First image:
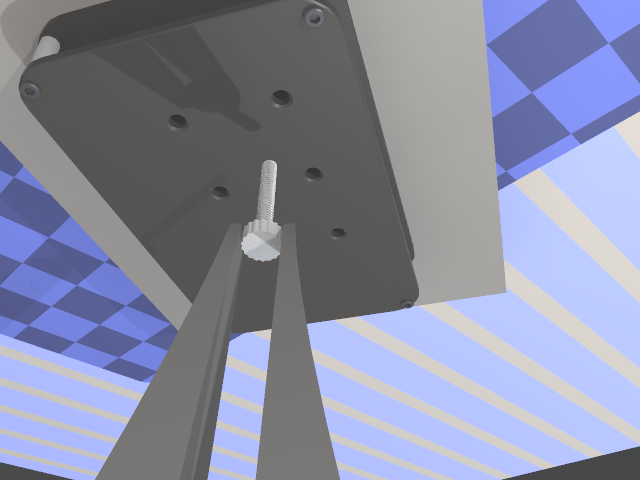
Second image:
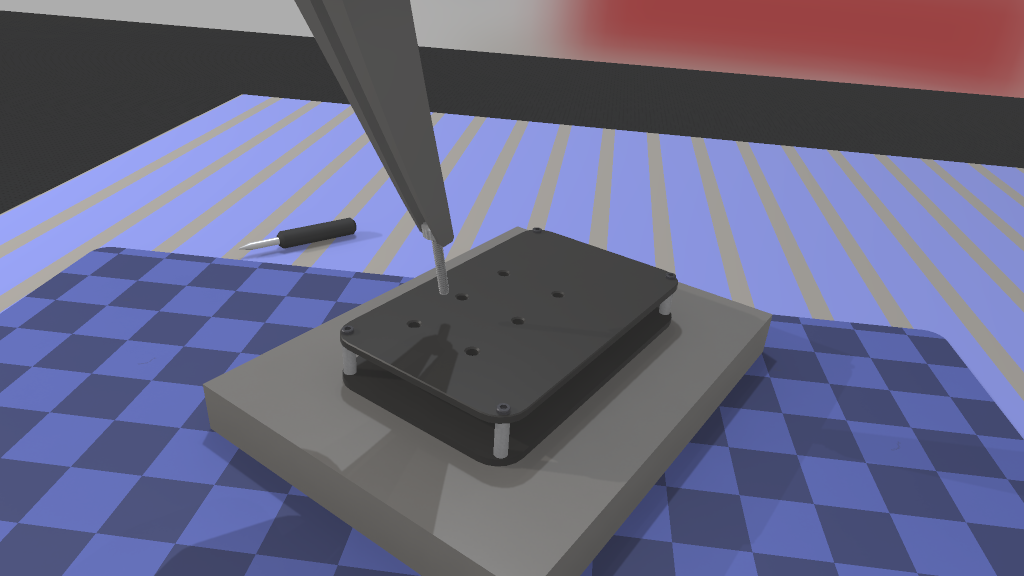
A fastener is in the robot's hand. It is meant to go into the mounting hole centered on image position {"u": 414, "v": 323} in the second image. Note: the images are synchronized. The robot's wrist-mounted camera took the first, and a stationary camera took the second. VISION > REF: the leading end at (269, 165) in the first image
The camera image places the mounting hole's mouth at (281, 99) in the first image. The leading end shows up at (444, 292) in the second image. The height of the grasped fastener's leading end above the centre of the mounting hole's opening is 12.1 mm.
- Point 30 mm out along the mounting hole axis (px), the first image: (276, 185)
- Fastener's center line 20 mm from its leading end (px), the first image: (265, 216)
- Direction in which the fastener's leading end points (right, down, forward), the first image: [0.00, -0.68, 0.73]
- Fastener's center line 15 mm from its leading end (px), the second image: (439, 259)
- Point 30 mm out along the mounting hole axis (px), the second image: (413, 255)
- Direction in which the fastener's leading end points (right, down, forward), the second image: [0.07, 0.83, 0.56]
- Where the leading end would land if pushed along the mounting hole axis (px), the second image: (444, 319)
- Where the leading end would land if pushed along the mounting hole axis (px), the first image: (271, 133)
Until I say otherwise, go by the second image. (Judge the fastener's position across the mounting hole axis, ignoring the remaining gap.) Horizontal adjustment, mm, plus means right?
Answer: -11.7 mm
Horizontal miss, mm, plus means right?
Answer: 11.7 mm
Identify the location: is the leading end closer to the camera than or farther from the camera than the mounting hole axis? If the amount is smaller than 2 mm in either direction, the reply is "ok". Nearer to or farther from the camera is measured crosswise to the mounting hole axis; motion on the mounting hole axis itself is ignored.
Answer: Farther
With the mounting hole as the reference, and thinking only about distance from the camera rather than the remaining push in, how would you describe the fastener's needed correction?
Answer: Closer to the camera
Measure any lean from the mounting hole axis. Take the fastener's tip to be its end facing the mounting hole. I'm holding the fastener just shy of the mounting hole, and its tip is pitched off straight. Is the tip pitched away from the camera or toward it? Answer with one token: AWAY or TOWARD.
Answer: AWAY
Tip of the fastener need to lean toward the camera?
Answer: Yes
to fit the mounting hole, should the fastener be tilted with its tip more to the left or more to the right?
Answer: left
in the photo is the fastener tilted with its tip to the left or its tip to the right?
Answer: right
